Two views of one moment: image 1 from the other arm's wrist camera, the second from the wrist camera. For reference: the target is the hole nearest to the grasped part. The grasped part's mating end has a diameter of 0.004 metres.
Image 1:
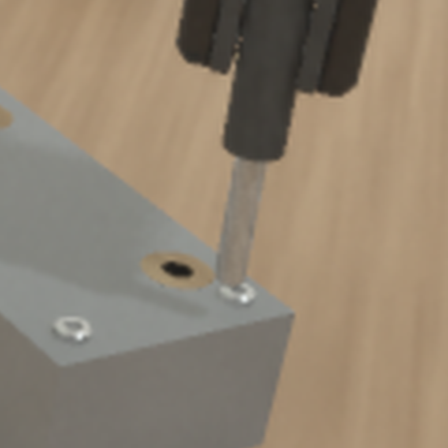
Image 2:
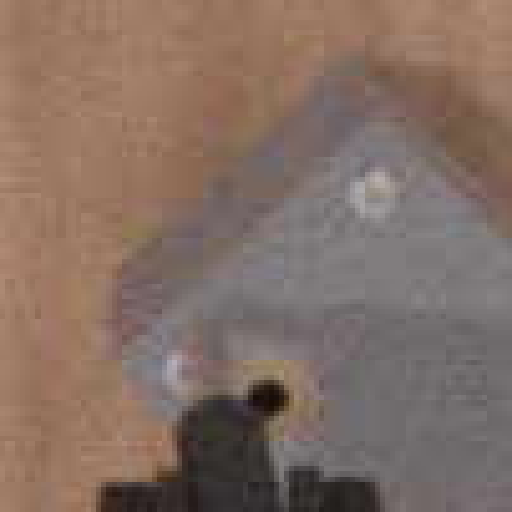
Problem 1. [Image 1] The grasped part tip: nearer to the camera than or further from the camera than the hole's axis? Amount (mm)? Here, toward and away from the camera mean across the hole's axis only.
10.7 mm nearer

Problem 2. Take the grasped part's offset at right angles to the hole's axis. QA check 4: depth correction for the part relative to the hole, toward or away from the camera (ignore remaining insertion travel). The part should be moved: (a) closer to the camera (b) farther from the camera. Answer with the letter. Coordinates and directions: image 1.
b

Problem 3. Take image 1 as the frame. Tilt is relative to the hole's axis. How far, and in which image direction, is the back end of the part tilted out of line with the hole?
2° to the left

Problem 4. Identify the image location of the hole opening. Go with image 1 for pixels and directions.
(177, 270)

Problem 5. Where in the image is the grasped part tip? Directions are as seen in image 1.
(228, 281)

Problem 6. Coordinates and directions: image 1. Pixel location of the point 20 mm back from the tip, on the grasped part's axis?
(256, 132)

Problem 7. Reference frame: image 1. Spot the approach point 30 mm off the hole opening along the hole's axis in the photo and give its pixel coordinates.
(222, 54)

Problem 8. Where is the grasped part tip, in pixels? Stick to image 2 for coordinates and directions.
(202, 333)

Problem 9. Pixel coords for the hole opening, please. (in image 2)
(267, 399)

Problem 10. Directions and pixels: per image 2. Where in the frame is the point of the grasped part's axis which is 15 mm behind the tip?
(217, 417)

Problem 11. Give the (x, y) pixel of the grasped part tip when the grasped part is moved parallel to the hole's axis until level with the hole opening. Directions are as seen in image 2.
(199, 306)

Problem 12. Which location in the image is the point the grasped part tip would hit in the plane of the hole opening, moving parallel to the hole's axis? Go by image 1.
(220, 319)

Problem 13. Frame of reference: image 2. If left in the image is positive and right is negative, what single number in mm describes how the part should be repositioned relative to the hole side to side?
-5.4 mm

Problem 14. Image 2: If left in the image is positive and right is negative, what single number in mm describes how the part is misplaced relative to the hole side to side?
+5.4 mm
